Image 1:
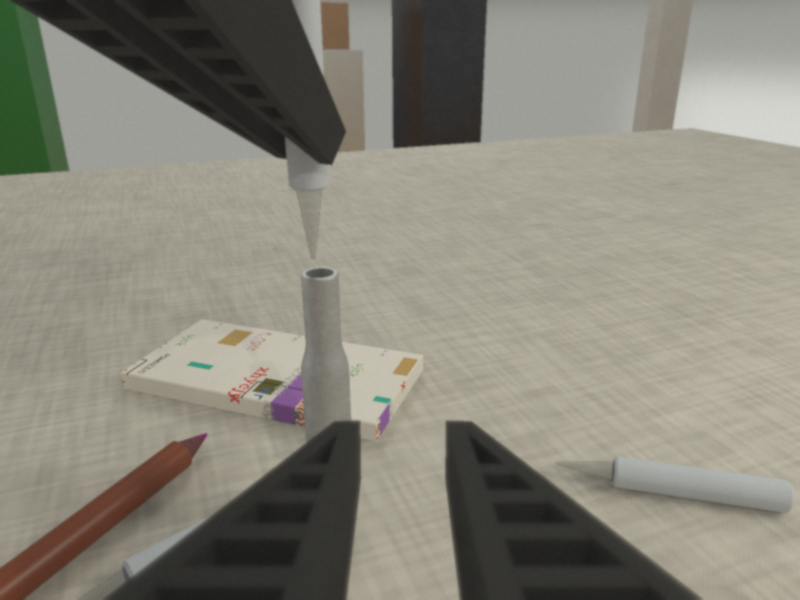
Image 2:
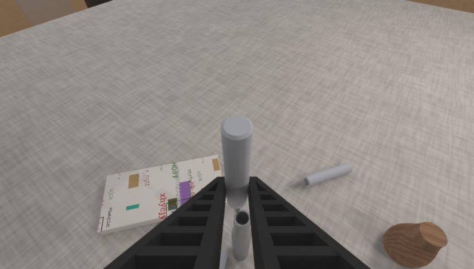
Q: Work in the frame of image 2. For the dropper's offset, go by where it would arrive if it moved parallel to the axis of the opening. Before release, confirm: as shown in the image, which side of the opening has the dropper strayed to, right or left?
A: Left

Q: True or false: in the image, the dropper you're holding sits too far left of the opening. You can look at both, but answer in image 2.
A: True

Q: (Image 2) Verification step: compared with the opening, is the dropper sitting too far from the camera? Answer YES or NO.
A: YES

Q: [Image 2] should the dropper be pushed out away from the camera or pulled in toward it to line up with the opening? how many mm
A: pulled in toward the camera, 1.2 mm
